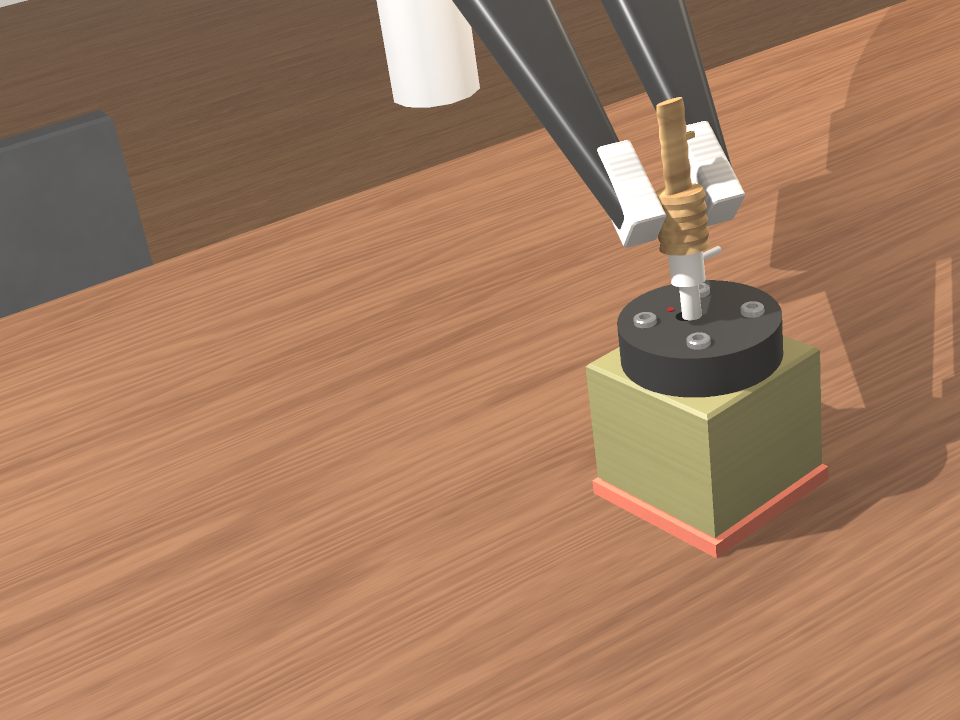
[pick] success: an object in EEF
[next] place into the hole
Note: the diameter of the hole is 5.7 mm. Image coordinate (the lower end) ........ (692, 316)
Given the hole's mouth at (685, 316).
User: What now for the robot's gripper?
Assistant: Tilt the object's upper end 7 degrees towards the camera, pivoting on its lower end. Move the object 0.2 cm left and 0.4 cm away from the camera. Then push it straight in.
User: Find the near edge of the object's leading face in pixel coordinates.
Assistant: (692, 320)
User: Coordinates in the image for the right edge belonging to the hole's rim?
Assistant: (696, 315)
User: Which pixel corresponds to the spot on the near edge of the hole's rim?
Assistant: (686, 321)
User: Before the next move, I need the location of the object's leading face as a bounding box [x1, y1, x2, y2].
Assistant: [682, 313, 701, 320]
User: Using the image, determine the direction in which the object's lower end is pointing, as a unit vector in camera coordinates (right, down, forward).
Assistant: [0.15, 0.91, 0.38]
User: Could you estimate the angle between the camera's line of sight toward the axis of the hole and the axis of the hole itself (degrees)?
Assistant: 62
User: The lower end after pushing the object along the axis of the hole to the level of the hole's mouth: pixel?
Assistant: (692, 322)
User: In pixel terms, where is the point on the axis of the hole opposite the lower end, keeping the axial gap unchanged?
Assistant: (685, 310)
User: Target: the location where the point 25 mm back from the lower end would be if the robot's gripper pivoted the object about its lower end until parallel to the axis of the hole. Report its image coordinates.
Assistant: (686, 233)
